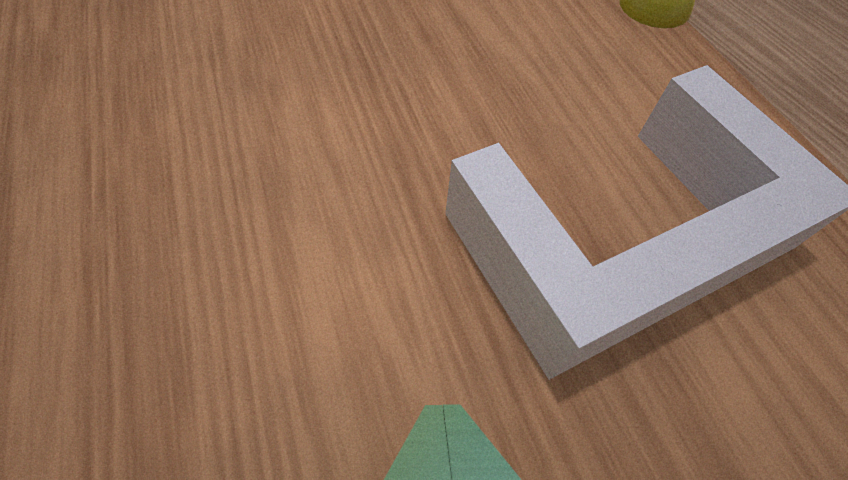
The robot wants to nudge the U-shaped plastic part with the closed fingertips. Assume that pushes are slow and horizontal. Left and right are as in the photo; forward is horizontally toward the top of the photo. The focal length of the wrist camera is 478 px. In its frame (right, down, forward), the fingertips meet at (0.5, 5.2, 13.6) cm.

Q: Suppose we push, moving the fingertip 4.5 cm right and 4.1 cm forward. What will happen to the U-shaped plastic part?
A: It slides along with almost no turn.

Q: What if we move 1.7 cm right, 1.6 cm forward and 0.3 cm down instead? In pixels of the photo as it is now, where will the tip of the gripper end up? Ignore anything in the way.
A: (496, 372)
